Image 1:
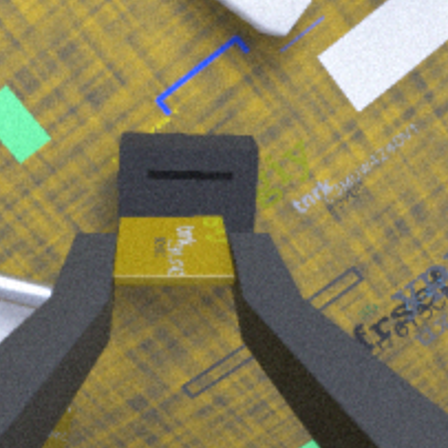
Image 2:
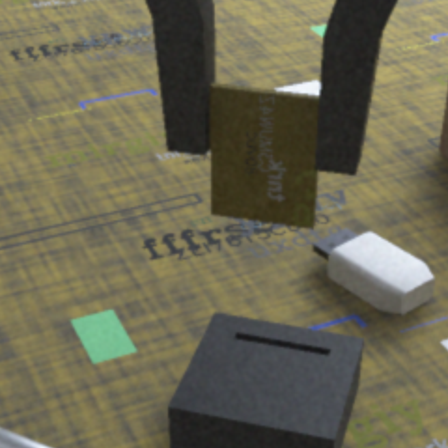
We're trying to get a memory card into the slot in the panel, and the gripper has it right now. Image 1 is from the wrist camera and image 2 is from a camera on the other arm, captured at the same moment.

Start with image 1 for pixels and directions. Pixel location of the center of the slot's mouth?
(189, 175)

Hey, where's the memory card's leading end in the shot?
(171, 220)

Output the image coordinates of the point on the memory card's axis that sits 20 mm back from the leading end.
(172, 256)

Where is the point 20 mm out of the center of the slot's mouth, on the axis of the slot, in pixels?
(192, 199)

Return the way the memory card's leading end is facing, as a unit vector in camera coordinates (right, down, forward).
[0.00, -0.19, 0.98]

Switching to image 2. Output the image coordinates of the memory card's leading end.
(262, 220)

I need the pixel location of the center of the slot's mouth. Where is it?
(281, 343)

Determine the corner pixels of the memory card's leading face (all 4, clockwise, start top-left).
(213, 210), (315, 224), (313, 229), (211, 215)

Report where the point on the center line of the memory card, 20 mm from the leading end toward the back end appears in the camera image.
(264, 142)

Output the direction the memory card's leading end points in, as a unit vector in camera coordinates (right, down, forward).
[-0.01, 0.77, 0.64]

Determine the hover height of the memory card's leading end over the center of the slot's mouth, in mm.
35 mm

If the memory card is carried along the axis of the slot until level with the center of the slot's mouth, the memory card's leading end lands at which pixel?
(260, 339)

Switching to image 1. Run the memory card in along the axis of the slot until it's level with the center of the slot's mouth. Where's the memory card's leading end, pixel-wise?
(169, 174)

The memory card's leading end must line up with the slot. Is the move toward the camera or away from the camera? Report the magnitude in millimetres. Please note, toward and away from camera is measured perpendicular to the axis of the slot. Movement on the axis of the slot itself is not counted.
away, 1 mm

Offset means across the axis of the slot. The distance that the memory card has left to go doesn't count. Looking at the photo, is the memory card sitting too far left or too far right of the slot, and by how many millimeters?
Too far left, 6 mm

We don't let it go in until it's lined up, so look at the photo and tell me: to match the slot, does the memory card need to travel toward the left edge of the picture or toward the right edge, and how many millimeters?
Toward the right edge, 6 mm

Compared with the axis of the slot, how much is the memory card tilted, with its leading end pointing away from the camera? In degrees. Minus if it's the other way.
-1

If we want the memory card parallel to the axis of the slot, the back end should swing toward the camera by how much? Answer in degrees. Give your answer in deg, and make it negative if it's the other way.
1

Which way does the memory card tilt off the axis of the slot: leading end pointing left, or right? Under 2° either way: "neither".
neither
